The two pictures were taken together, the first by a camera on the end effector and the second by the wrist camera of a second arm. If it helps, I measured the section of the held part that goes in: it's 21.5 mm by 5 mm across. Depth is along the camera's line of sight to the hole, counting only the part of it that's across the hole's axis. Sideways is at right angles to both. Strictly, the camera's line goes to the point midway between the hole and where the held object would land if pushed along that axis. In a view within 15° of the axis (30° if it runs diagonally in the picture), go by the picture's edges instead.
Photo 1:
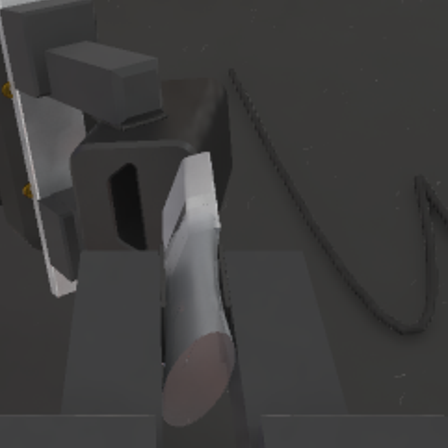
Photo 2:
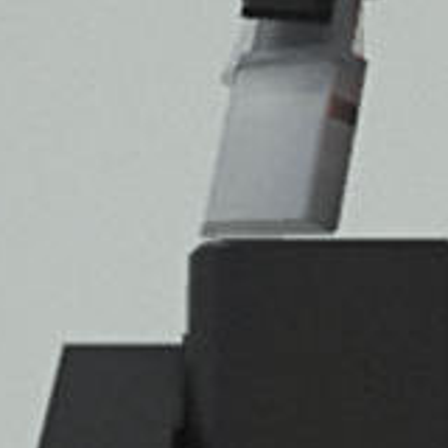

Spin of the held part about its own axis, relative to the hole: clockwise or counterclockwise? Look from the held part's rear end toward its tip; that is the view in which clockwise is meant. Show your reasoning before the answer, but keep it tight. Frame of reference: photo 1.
Across its tip, its midline runs from [172, 185] to [193, 190]
Matched to the hole, that would run from [172, 189] to [193, 186]
So it's rolled about 25° clockwise
Answer: clockwise
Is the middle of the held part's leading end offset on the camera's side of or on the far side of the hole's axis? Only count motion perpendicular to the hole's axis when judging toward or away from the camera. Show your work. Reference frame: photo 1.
Photo 1: tip at [182, 188], hole at [126, 210]
Photo 2: tip at [258, 228], hole at [332, 261]
Let g be the gap along the axis, d the offset away from photo 1's camera, and s the offset to the right in photo 1
s ≈ 9.2 mm
In photo 1 it looks -10.2 mm out along the axis: 0.48 g + 0.87 d - 0.05 s = -10.2
In photo 2 it looks 4.7 mm out along the axis: 0.97 g + 0.1 d - 0.2 s = 4.7
Solving: g = 8.4 mm, d = -15.8 mm
Answer: camera's side
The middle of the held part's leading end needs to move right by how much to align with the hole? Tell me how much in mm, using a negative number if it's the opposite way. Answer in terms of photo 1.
-9.2
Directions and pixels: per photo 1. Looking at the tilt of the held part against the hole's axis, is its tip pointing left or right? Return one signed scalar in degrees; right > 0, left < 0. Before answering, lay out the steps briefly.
Tip at [182, 188]
50 mm back along its center line: [194, 355]
If it were straight, that would be at [130, 313]
The difference has a component of 78.7 px right
At about 6.25 px/mm, that's 78.7 / 6.25 = 12.6 mm
Its rear end leans asin(12.6 / 50) = 15° that way, so its tip points left
Answer: -15
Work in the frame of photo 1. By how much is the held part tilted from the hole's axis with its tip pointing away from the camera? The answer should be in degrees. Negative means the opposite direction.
-4
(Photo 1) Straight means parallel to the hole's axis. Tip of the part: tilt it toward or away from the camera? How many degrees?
Away, 4°
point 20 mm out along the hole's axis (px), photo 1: [104, 249]
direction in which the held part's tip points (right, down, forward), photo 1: [0.01, -0.59, 0.81]
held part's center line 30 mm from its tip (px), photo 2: [296, 46]
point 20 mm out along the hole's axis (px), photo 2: [331, 104]
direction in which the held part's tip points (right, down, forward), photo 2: [-0.18, 0.91, -0.37]
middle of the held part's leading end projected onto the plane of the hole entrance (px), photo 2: [258, 288]
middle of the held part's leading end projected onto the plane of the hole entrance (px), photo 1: [189, 173]
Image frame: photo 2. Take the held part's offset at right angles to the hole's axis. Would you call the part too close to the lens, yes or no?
No
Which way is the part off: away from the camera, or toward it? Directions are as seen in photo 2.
away
